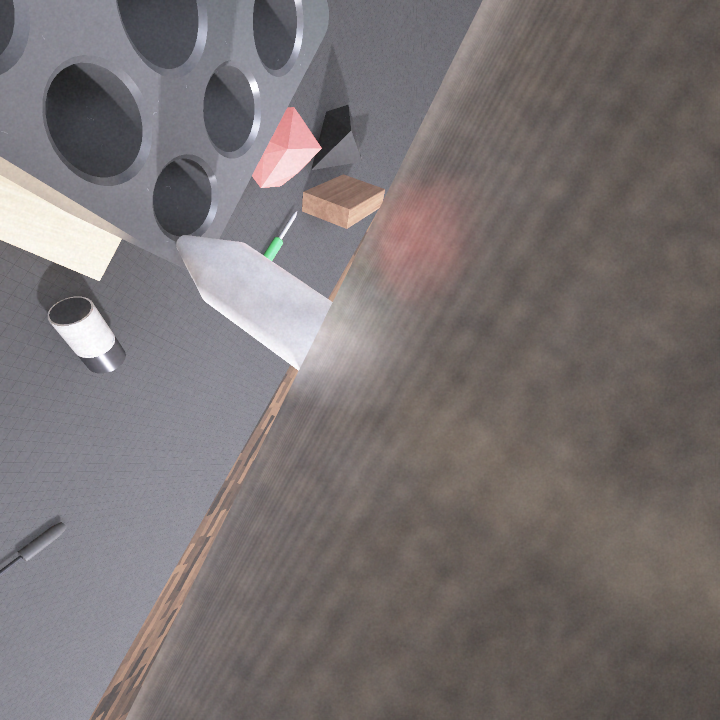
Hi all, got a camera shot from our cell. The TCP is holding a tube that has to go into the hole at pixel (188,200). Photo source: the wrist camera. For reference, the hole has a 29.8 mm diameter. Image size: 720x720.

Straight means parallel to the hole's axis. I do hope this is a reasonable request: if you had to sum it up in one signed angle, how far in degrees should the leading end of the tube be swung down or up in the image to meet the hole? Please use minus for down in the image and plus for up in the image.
-9°

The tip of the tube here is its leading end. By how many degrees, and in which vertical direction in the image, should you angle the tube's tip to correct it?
9° down

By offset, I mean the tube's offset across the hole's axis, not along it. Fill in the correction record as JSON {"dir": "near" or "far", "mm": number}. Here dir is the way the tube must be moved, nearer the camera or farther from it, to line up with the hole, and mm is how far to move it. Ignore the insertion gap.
{"dir": "near", "mm": 3.8}

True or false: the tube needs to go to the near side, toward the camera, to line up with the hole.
True

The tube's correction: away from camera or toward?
Toward the camera.

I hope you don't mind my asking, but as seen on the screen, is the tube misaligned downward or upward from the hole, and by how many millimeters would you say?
Downward, 16.2 mm

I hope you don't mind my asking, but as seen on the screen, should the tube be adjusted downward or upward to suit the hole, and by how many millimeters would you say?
Upward, 16.2 mm
